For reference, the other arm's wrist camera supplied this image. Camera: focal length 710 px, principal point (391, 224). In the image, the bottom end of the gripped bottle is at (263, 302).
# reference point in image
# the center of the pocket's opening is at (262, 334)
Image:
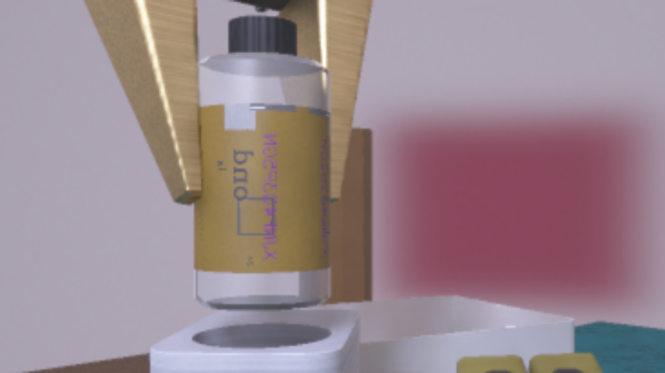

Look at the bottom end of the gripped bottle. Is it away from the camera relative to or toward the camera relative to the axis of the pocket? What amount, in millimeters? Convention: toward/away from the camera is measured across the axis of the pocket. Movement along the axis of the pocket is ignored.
Hard to tell from this view: probably between 9.0 mm toward and 4.0 mm away. A closer look or another angle would help.

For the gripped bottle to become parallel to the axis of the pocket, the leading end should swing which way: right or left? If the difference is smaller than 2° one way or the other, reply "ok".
ok
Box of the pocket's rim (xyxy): [191, 323, 331, 348]
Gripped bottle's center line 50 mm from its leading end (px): (263, 131)
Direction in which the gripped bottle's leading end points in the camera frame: [0.00, 1.00, 0.02]
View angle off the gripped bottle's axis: 83°
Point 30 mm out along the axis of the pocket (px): (262, 232)
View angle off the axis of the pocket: 80°
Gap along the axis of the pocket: 9.5 mm
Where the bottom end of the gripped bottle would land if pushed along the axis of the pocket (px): (263, 334)
